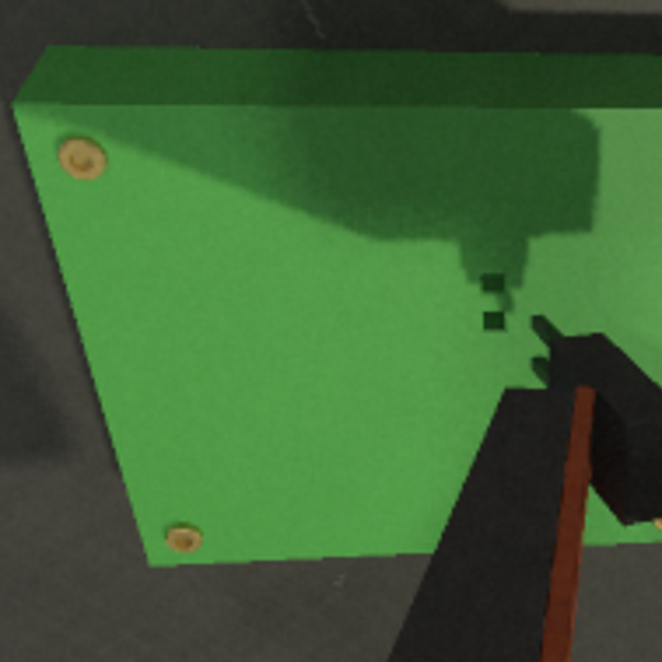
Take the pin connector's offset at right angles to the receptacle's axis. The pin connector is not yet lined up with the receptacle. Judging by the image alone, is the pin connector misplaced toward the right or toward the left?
Toward the right
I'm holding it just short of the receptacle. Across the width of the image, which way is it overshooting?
To the right.
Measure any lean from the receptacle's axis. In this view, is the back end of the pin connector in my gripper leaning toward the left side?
No
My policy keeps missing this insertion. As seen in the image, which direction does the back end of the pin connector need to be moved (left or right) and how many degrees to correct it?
Left, 17 degrees
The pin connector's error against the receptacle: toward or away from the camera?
Away
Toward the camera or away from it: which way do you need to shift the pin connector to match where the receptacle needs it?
Toward
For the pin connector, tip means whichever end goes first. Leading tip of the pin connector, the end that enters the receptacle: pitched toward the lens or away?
Away
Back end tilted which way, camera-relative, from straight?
Toward the camera.
